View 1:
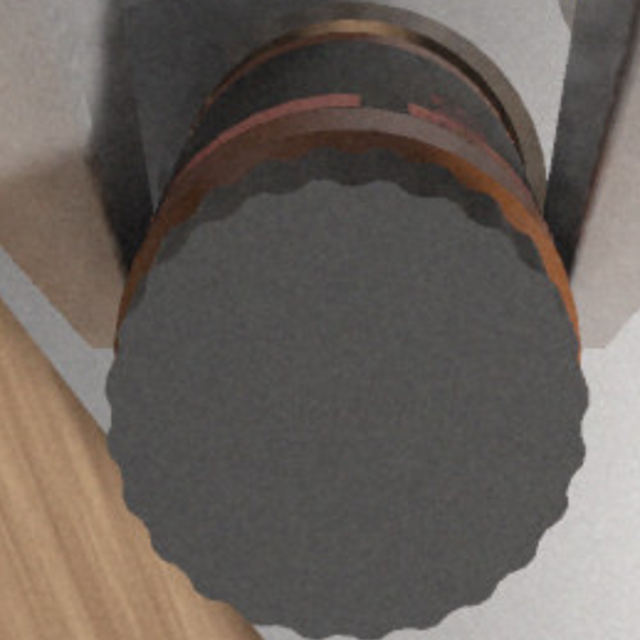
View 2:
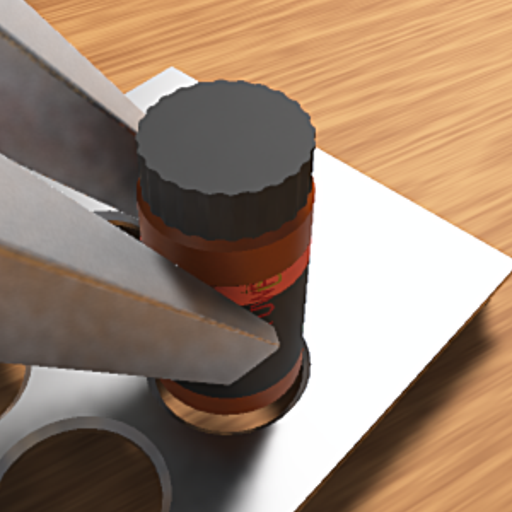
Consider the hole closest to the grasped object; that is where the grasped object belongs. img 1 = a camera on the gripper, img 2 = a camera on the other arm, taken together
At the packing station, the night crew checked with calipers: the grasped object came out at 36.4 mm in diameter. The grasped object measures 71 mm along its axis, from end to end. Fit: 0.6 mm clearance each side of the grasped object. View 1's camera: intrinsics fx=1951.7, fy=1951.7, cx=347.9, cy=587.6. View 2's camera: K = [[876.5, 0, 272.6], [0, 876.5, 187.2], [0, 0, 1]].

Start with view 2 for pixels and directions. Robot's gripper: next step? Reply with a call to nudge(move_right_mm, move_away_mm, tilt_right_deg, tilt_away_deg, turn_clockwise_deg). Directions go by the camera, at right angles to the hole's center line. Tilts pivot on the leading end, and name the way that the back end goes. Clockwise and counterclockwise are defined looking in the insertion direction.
nudge(0.2, 0.4, 0, 0, 0)
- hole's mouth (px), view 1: [352, 204]
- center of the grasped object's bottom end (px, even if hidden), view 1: [349, 207]
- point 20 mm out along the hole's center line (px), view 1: [353, 248]
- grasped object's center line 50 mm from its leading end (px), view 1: [347, 339]
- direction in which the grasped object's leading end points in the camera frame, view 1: [0.00, -0.39, 0.92]
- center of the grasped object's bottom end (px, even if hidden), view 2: [228, 355]
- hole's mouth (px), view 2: [229, 361]
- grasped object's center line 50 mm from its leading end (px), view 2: [227, 211]
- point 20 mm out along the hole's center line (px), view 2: [228, 310]
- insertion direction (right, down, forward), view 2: [-0.03, 0.73, 0.68]
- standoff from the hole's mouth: 3.0 mm
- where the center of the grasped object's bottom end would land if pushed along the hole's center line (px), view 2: [228, 362]
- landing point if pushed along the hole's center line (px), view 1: [349, 201]
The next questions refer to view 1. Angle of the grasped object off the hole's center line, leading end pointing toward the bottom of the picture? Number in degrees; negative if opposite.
0.1
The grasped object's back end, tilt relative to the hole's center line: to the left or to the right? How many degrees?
left, 0.1°
